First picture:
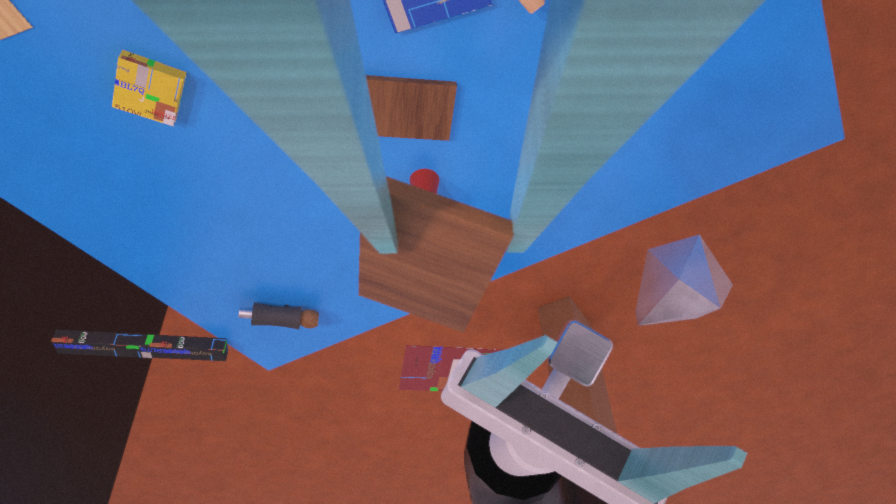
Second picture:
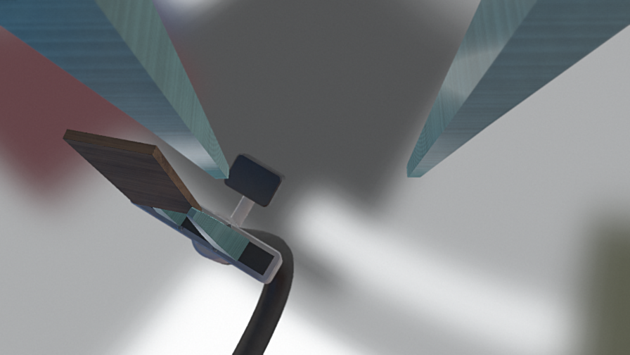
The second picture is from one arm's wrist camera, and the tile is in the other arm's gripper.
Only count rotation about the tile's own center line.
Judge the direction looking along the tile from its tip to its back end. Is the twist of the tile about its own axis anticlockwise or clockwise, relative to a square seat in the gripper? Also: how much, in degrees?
anticlockwise, 18°
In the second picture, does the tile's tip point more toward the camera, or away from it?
toward
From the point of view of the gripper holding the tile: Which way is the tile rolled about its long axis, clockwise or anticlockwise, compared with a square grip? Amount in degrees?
clockwise, 18°
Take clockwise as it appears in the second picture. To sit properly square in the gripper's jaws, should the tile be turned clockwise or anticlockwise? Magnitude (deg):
clockwise, 18°
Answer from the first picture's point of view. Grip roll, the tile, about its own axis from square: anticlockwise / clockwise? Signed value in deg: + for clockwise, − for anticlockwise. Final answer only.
+18
